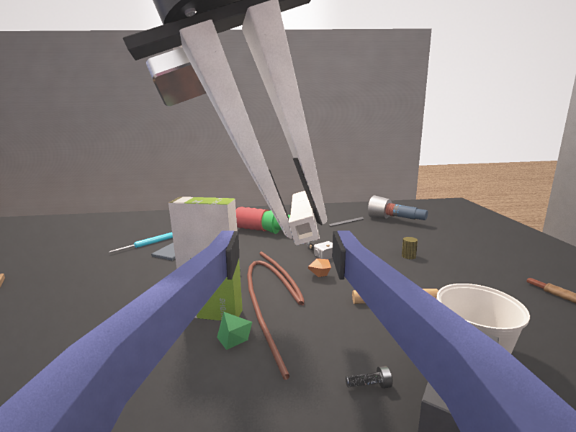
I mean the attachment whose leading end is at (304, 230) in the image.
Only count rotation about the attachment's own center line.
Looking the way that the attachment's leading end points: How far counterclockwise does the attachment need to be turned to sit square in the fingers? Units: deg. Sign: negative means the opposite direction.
-4
